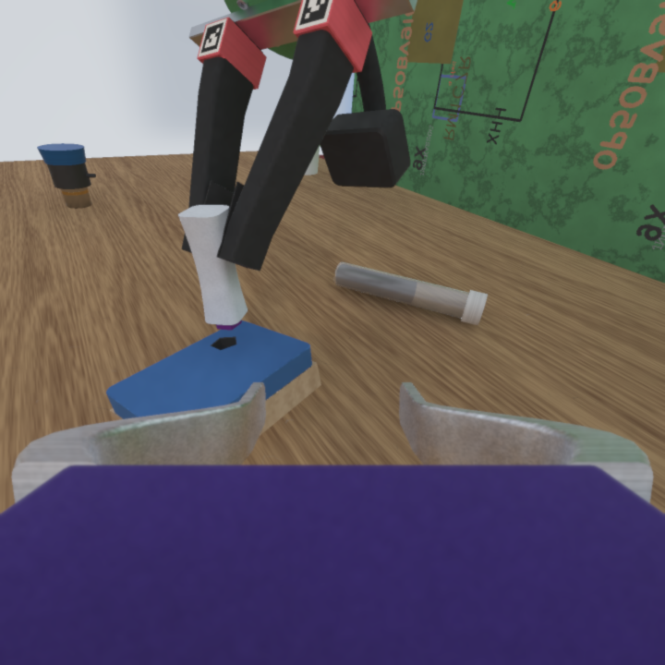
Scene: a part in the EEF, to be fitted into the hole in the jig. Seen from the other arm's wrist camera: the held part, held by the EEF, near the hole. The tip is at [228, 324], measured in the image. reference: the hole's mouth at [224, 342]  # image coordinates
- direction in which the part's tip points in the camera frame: [0.03, 0.83, 0.55]
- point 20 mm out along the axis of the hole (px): [216, 307]
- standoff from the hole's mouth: 11 mm
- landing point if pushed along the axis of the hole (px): [233, 342]
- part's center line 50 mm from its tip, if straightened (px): [205, 222]
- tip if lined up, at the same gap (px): [220, 324]

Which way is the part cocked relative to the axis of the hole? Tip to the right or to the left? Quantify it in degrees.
left, 1°

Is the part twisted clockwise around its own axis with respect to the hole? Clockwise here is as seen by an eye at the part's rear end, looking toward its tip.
no

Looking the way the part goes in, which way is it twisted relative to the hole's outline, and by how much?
Counterclockwise, 26°

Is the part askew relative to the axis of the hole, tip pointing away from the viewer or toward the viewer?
away

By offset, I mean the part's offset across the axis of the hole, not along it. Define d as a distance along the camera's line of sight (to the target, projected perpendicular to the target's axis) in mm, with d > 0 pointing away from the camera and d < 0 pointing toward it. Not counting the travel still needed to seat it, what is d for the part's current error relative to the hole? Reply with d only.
-2

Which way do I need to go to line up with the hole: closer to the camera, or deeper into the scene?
Deeper into the scene.
